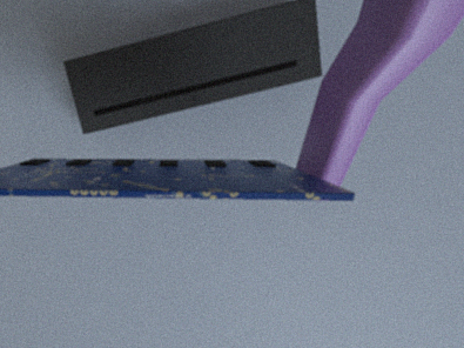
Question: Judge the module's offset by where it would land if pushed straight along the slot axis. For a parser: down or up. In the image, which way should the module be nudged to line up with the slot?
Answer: up
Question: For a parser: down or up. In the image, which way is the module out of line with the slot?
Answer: down
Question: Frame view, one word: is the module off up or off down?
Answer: down
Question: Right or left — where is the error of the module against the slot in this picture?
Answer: Left
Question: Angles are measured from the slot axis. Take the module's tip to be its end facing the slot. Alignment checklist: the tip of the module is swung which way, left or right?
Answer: right
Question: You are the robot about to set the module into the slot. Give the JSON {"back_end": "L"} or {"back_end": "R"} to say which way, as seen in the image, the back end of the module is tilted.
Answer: {"back_end": "L"}
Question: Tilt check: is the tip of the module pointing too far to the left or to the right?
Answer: right
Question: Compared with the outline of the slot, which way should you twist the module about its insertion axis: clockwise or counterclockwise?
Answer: Twist it counterclockwise.
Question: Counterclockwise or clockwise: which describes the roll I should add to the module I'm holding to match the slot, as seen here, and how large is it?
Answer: Counterclockwise, 13°.
